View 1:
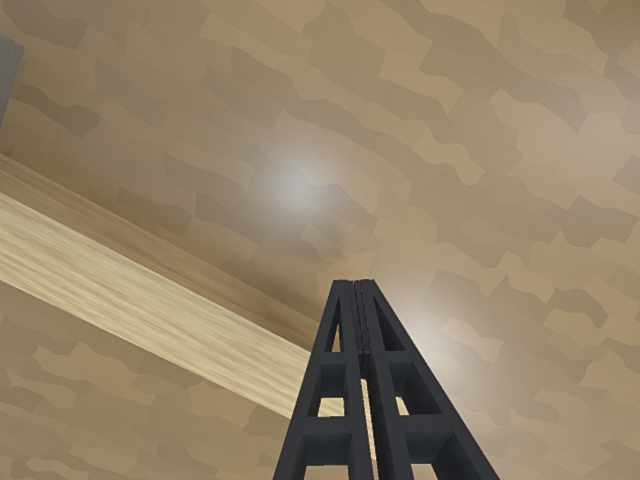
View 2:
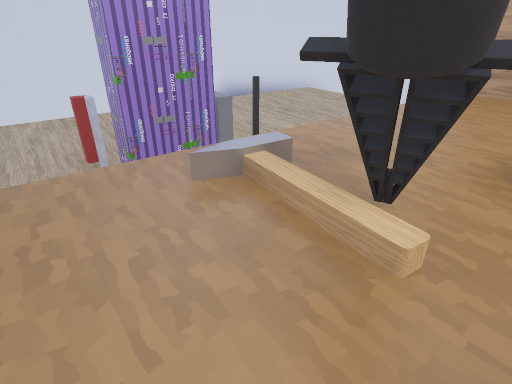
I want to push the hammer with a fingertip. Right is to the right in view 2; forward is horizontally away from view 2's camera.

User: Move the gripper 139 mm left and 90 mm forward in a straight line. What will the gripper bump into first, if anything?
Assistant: The hammer
